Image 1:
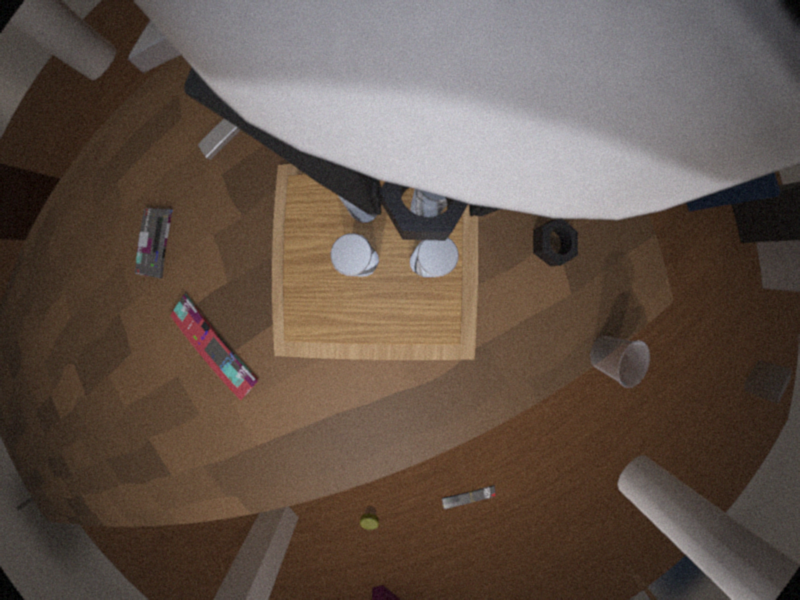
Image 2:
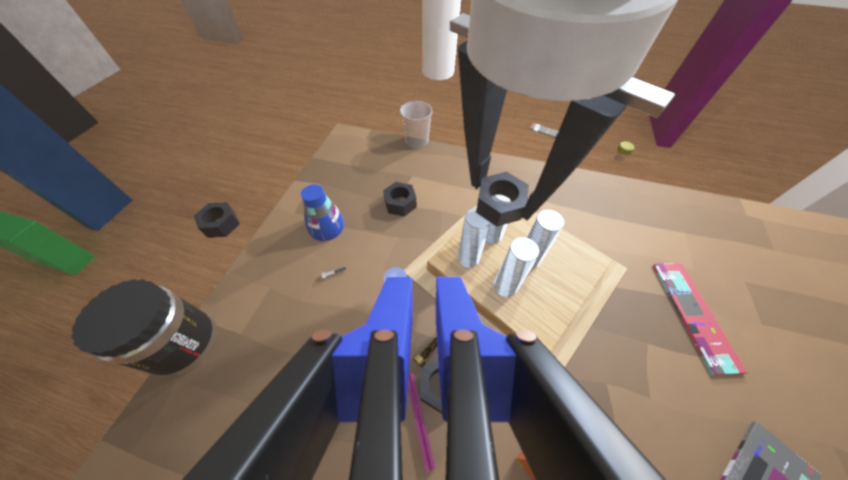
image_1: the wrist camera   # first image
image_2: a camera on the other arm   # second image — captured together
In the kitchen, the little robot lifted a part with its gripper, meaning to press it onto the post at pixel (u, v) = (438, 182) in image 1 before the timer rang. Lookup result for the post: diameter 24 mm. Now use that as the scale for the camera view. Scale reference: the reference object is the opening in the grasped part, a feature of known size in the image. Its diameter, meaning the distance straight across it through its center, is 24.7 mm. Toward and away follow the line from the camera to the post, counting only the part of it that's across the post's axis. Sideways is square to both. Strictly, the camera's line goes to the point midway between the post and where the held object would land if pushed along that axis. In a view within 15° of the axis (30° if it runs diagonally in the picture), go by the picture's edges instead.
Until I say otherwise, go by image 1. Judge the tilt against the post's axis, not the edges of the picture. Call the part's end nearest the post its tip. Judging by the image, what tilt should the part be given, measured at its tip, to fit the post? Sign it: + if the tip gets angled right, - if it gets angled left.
-3°

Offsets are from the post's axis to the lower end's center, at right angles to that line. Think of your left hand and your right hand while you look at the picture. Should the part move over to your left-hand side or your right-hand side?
It should move over to the right-hand side.

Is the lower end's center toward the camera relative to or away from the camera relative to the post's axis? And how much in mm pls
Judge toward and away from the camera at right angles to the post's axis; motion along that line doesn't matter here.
18 mm toward

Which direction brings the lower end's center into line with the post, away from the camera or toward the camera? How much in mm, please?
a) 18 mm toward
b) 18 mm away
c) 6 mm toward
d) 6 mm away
b

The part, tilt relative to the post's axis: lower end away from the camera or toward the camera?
Toward
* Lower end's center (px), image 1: (424, 205)
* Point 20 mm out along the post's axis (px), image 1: (444, 169)
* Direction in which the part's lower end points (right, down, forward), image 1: [0.00, 0.00, 1.00]
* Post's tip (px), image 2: (478, 217)
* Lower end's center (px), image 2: (499, 206)
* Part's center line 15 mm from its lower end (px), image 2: (502, 195)
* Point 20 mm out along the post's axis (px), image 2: (482, 202)
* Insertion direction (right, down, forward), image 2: [-0.01, 0.57, 0.82]
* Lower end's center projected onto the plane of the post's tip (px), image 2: (497, 212)
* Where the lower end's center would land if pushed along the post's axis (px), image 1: (422, 208)

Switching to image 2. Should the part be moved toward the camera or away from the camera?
toward the camera

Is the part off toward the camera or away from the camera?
away from the camera

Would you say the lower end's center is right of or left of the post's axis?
Right
